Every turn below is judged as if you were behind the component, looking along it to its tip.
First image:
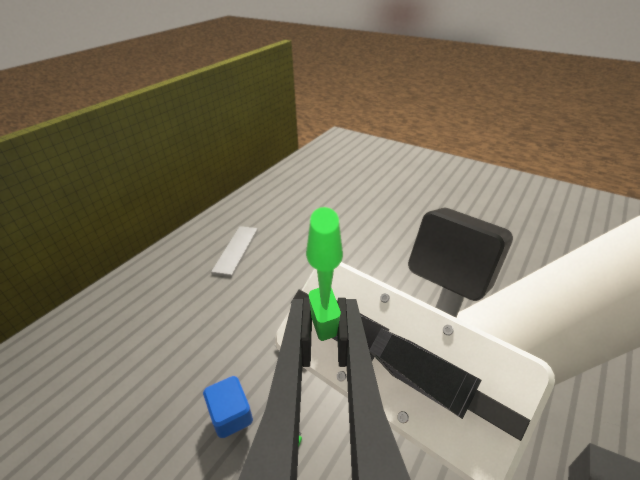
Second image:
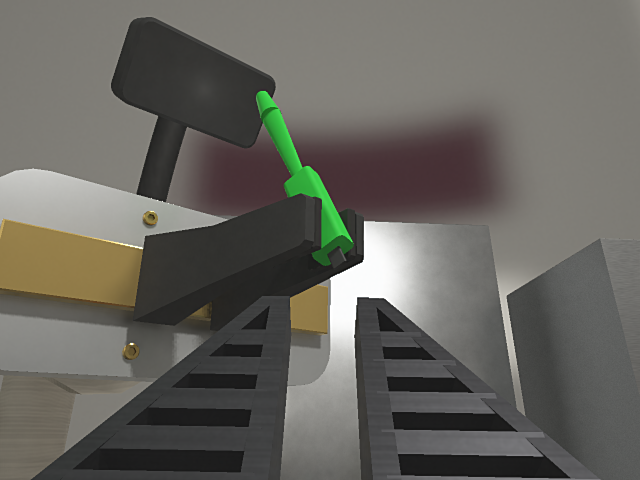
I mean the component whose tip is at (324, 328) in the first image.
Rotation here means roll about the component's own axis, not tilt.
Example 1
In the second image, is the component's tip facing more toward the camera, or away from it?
toward
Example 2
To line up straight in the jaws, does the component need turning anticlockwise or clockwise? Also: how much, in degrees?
clockwise, 19°
